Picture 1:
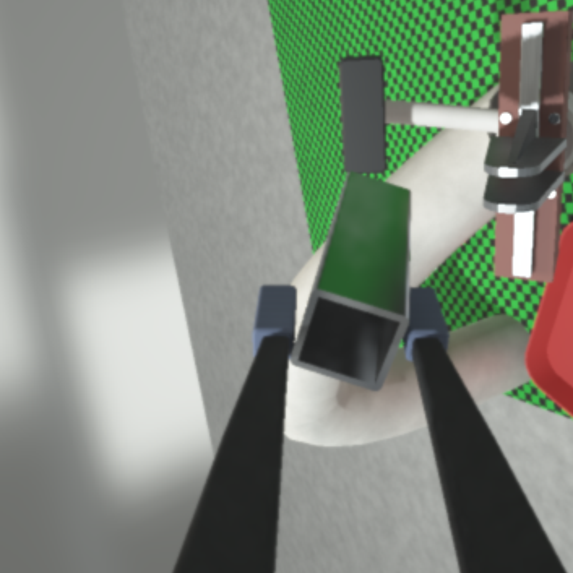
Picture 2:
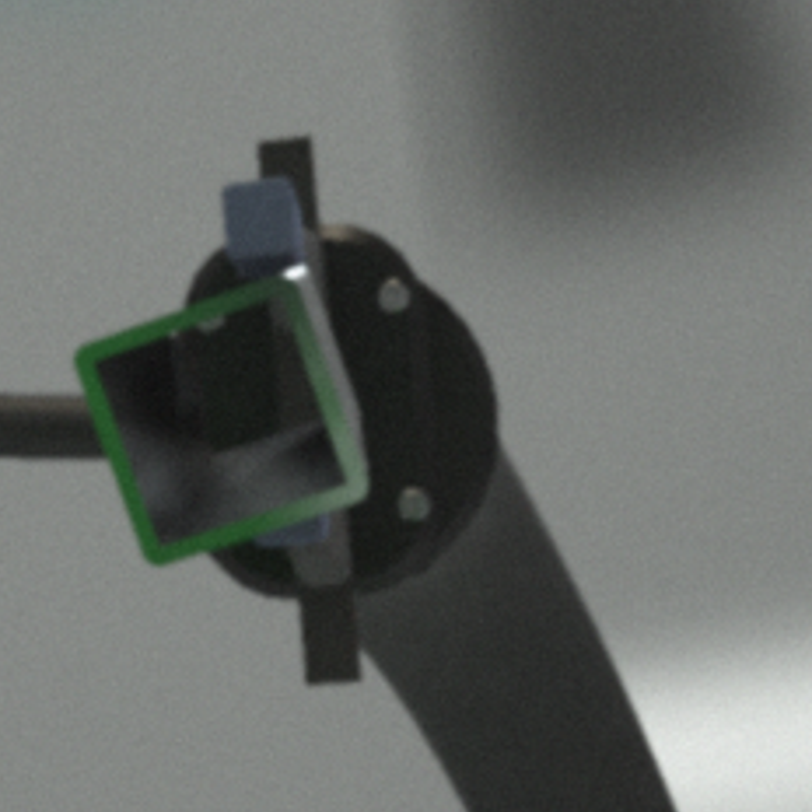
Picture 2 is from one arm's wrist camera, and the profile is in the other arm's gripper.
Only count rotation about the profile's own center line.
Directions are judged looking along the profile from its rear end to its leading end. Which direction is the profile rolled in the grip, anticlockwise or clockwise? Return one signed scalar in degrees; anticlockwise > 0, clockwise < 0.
-14
